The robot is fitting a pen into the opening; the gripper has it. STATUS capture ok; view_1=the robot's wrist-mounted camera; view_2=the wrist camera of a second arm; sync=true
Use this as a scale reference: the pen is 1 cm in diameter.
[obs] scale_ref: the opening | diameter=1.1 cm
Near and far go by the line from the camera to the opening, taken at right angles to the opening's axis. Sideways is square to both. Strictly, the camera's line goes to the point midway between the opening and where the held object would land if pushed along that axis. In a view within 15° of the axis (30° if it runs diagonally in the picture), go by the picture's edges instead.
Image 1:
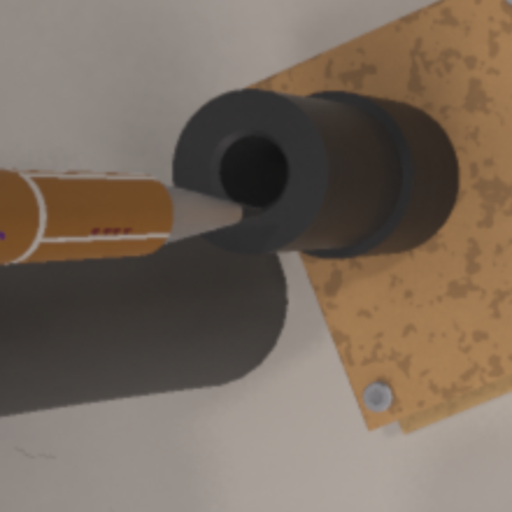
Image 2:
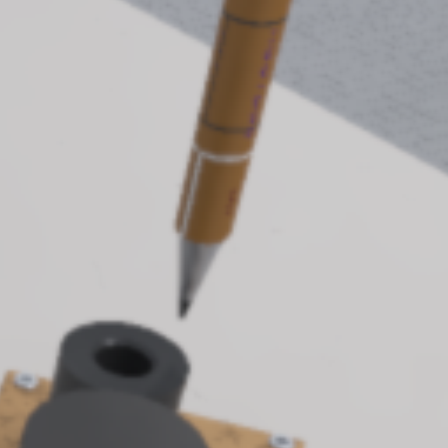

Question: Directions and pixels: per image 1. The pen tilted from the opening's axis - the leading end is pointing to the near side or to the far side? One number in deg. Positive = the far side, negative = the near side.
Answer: -5
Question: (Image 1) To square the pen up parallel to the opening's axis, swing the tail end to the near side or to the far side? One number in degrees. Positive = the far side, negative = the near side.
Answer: -5
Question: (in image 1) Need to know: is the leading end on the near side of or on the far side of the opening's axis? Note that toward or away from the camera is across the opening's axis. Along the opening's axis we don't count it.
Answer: Near side
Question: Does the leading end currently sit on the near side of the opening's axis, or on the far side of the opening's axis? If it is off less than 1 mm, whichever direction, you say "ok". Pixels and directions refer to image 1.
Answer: Near side
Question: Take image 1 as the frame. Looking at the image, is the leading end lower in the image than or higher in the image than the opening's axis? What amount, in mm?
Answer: Lower, 6 mm
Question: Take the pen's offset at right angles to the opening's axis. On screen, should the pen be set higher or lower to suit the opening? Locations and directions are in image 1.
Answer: higher
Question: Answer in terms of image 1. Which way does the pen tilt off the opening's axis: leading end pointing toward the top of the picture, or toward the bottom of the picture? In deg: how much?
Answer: 0 degrees
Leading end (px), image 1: (259, 212)
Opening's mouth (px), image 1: (249, 171)
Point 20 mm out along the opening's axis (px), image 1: (149, 167)
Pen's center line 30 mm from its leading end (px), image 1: (66, 215)
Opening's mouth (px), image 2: (124, 357)
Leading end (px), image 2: (181, 318)
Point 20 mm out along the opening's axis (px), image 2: (146, 268)
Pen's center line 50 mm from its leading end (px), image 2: (239, 74)
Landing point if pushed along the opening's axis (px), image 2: (171, 354)
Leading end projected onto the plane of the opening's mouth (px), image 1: (296, 211)
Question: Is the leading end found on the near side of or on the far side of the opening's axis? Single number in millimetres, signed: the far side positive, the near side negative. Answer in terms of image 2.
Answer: 5
